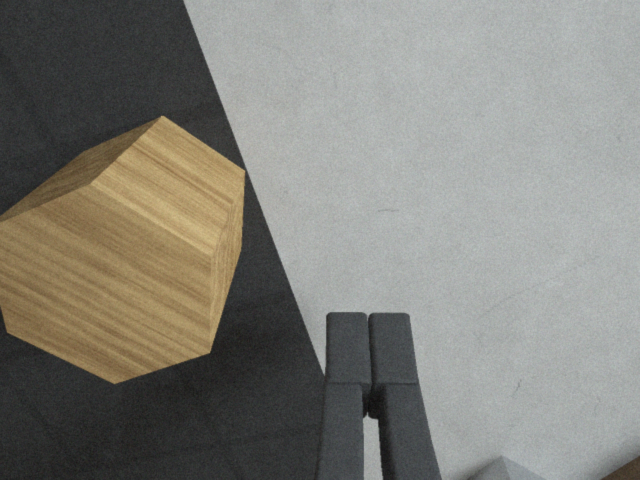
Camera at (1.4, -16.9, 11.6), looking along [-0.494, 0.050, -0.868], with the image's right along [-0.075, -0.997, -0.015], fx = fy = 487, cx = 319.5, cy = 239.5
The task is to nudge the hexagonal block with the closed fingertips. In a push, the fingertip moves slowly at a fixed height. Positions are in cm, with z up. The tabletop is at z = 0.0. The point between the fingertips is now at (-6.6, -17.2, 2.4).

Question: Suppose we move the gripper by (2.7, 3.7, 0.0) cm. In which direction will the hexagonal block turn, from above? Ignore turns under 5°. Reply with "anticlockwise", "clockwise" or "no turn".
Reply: anticlockwise

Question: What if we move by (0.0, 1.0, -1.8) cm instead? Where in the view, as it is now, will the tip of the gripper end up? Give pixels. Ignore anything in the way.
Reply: (325, 290)

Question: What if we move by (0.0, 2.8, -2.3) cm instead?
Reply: (264, 284)
